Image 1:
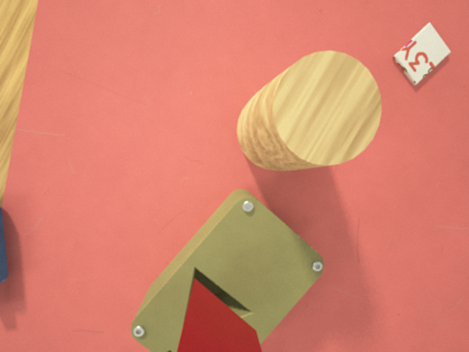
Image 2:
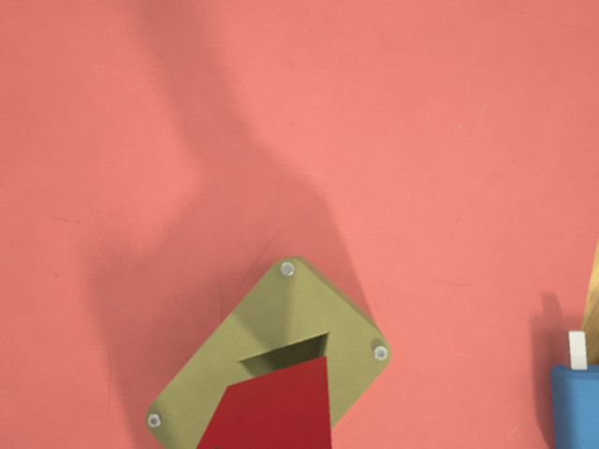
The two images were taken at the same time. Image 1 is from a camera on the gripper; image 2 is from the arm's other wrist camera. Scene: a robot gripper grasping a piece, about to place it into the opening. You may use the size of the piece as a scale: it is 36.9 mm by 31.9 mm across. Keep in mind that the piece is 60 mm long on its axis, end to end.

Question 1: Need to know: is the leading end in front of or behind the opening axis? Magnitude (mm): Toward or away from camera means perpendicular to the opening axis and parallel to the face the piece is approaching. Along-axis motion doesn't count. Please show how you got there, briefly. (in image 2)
Image 2: leading end at (286, 396), opening at (291, 374)
Image 1: leading end at (209, 321), opening at (209, 307)
Let g be the gap along the axis, d the offset away from image 2's camera, and s the offset to the right in image 2
s ≈ 0.3 mm
In image 2 it looks 7.4 mm out along the axis: 0.4 g + 0.92 d = 7.4
In image 1 it looks 5.7 mm out along the axis: 0.55 g - 0.82 d - 0.18 s = 5.7
Solving: g = 13.6 mm, d = 2.1 mm
=> 2.1 mm behind

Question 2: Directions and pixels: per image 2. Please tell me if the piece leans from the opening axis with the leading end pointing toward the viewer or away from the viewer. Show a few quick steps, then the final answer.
If it were straight, the piece would be seen about 27° from end-on
It's seen about 33° from end-on
Its back end leans 33 - 27 = 6° away from the viewer, so its leading end points toward the viewer
=> toward

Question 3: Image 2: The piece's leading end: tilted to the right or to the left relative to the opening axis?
left

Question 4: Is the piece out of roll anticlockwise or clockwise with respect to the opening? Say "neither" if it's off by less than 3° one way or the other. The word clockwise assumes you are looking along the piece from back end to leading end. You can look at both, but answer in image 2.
neither

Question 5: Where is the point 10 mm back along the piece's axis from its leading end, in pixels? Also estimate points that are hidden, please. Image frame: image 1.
(209, 335)

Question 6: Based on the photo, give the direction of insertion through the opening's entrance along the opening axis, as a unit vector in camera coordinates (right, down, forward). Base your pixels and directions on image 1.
[-0.09, -0.08, 0.99]

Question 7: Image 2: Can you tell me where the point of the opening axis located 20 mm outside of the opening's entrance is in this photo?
(285, 400)

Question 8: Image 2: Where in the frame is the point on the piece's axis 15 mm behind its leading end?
(281, 427)

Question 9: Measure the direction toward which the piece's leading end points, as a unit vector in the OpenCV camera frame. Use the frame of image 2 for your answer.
[0.06, -0.06, 1.00]

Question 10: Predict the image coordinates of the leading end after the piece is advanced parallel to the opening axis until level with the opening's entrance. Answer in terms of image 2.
(290, 379)

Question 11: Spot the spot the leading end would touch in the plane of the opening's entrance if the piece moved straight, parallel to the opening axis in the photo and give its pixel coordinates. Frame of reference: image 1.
(210, 303)
